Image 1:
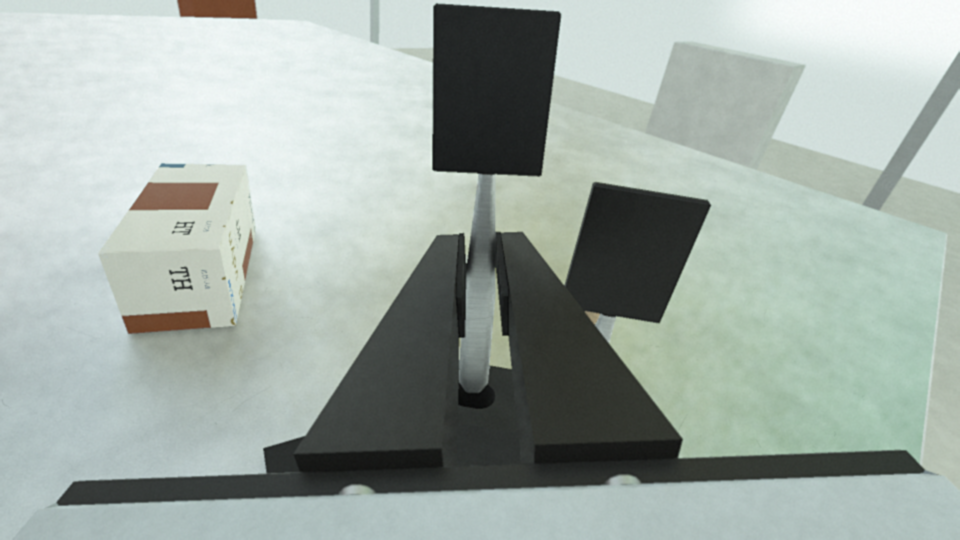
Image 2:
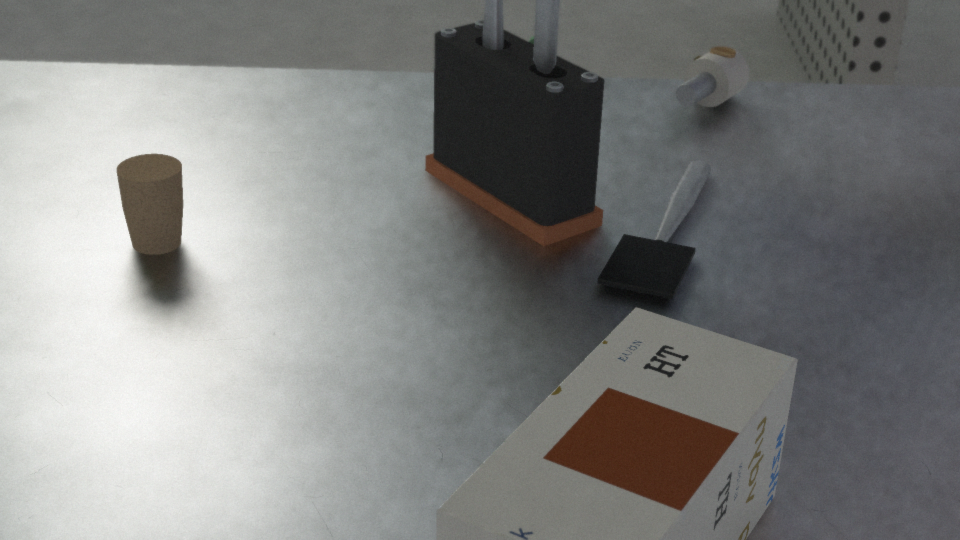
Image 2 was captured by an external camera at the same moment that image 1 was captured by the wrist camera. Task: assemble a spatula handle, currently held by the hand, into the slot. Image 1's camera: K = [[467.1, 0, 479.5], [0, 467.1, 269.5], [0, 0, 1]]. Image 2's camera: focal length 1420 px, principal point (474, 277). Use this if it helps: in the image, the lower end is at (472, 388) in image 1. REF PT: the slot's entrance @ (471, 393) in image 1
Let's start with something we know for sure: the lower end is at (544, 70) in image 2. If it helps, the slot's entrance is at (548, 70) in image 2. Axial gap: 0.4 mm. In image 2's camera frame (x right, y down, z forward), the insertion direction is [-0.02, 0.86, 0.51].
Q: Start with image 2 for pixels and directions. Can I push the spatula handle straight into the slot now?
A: No. Swing the spatula handle's upper end 6° away from the camera, pivoting on its lower end. Turn it 7° clockwise, as seen from its upper end. Then push it straight in.
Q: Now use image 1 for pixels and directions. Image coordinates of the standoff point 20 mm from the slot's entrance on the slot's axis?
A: (478, 352)
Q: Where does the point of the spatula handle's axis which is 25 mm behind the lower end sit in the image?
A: (476, 332)
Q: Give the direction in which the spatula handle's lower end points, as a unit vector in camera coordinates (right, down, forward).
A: [-0.06, 0.87, 0.48]
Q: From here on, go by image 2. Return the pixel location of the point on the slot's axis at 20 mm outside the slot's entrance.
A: (550, 23)
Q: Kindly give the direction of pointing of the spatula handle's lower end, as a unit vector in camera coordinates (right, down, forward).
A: [-0.02, 0.81, 0.59]
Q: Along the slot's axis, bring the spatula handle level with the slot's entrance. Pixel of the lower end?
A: (544, 71)
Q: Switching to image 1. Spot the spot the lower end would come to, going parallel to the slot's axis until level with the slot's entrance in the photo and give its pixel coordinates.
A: (472, 389)
